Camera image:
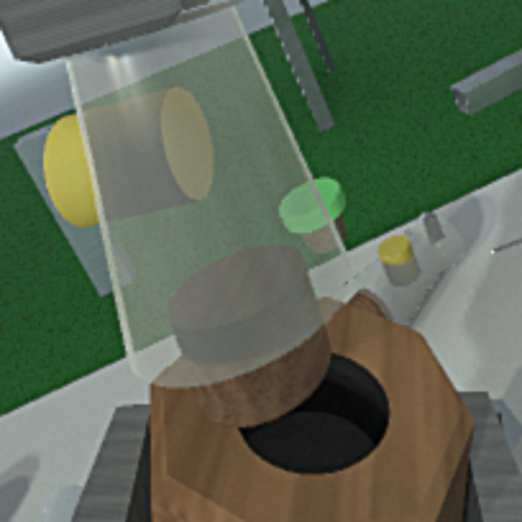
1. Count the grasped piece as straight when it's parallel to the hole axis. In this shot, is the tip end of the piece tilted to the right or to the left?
It's tilted to the right.
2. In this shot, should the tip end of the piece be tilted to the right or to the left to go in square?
It should be tilted to the left.
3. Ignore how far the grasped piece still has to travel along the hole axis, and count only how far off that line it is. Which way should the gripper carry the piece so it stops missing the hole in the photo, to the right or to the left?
It should carry it to the right.
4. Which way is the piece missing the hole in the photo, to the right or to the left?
It's missing it to the left.
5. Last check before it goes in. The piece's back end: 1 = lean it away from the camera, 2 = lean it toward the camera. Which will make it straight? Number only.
2
